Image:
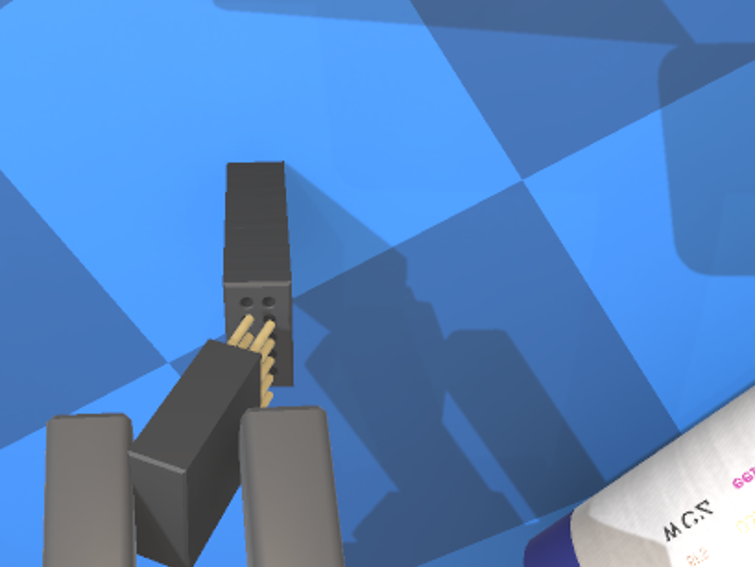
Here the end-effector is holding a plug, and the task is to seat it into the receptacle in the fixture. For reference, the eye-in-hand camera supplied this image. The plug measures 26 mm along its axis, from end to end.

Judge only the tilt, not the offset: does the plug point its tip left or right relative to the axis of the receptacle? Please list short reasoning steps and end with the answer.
Tip at (259, 357)
20 mm back along its center line: (183, 474)
If it were straight, that would be at (262, 488)
The difference has a component of 78.5 px left
At about 10.17 px/mm, that's 78.5 / 10.17 = 7.7 mm
Its back end leans asin(7.7 / 20) = 23° that way, so its tip points right
So: right
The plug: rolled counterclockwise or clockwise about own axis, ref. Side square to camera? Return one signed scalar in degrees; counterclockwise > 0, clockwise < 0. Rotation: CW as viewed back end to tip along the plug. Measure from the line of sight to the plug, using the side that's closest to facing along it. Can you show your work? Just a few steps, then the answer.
Across its tip, its midline runs from (245, 353) to (273, 361)
Square to the camera, that would run from (246, 348) to (272, 365)
So it's rolled about 24° counterclockwise
So: 24
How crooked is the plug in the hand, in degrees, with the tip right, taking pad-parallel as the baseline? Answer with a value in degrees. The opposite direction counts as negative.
28
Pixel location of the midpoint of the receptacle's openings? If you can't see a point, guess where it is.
(259, 338)
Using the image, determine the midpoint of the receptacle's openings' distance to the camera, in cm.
12.5 cm
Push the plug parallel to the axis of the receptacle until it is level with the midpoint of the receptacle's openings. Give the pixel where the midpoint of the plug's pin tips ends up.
(259, 337)
